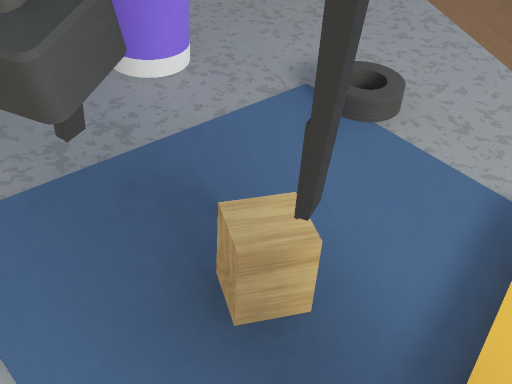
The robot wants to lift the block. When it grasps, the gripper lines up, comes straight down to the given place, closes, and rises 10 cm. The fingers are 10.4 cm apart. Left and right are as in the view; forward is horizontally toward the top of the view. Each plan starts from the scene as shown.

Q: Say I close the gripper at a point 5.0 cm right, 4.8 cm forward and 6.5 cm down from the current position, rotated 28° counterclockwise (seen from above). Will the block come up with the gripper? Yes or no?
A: No

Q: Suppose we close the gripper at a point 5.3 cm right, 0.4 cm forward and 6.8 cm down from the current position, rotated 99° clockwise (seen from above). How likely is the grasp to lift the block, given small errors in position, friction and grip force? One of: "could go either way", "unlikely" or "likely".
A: unlikely

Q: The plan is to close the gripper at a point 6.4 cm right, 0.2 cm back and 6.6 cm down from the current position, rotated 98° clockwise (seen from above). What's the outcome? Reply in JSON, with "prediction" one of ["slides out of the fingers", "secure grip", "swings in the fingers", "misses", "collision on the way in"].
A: {"prediction": "slides out of the fingers"}

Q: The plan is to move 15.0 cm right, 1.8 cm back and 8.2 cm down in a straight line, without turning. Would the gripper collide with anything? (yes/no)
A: yes

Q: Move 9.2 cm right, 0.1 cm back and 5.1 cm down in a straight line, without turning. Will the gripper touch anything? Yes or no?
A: Yes

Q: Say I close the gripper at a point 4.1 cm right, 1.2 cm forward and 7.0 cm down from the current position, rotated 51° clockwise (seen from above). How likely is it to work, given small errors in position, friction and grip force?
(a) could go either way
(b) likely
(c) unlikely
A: b

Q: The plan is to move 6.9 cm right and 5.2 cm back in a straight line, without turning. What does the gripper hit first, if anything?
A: Nothing

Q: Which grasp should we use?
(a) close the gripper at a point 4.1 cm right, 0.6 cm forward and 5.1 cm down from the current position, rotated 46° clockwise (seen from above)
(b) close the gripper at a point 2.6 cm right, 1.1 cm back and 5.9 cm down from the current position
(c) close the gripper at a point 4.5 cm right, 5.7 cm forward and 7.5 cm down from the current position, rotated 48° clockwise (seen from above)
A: (a)

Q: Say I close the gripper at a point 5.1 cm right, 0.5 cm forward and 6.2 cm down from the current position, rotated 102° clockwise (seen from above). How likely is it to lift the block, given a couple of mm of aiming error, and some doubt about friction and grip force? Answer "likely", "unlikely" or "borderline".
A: unlikely

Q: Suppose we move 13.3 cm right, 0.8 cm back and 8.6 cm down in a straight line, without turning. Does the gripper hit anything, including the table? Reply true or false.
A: true

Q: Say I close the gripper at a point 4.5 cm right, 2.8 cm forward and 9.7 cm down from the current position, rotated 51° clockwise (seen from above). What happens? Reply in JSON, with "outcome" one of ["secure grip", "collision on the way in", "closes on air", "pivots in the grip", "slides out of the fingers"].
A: {"outcome": "collision on the way in"}
